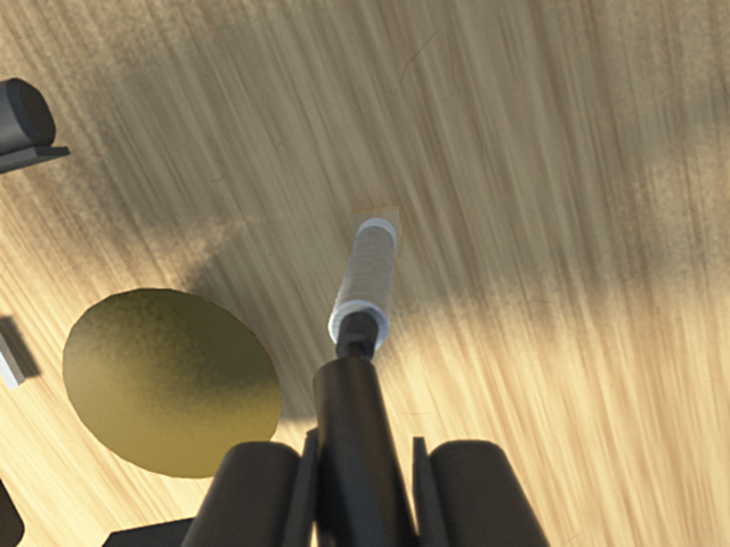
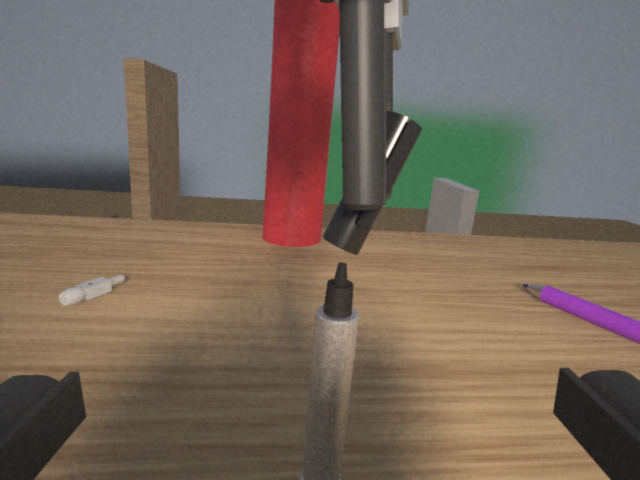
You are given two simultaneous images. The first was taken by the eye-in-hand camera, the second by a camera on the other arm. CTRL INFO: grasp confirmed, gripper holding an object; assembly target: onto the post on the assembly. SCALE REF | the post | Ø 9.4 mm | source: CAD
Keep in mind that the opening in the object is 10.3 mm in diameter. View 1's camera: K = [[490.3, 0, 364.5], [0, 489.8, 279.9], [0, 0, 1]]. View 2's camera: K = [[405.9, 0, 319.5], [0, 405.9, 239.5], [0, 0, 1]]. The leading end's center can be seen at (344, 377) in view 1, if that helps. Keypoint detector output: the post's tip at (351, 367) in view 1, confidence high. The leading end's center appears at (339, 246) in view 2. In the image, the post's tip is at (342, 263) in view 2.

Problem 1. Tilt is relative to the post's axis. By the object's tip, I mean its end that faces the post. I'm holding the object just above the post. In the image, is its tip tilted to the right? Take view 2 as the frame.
No
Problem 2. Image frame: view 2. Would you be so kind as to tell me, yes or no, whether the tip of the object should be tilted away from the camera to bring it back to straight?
Yes
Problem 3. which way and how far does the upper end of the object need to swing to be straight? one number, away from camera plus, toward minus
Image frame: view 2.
-12°
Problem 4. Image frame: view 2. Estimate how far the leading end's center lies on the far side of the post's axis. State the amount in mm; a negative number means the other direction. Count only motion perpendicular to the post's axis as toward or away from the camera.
-0.5
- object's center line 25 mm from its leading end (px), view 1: (368, 507)
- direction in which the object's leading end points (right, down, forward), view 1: [-0.18, -0.64, 0.75]
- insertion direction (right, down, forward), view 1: [0.08, -0.36, 0.93]
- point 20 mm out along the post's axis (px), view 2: (348, 201)
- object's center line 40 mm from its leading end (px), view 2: (400, 127)
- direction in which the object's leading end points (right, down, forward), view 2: [-0.44, 0.89, 0.11]
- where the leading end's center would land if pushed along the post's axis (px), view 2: (338, 263)
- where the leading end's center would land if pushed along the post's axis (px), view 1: (348, 361)
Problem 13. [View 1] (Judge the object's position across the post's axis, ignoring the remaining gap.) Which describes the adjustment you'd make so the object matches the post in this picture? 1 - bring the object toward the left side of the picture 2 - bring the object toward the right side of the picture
2
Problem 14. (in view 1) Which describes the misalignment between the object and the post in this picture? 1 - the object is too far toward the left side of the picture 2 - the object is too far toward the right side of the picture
1
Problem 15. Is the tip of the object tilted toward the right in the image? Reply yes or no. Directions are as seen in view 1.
no
